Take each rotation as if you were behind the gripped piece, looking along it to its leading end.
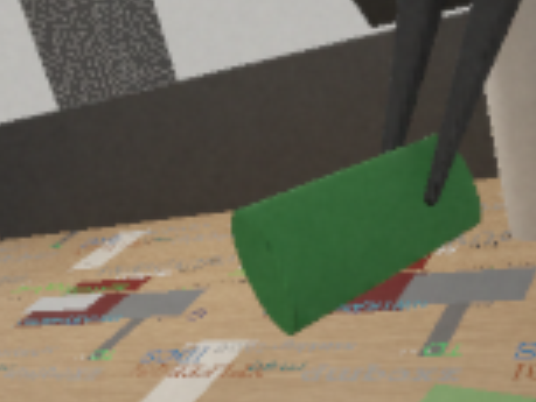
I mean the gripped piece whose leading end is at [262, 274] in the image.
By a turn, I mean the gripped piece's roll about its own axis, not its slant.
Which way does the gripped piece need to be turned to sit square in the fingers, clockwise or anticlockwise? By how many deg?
Anticlockwise, 19.1°
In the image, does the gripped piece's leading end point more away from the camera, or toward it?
Toward
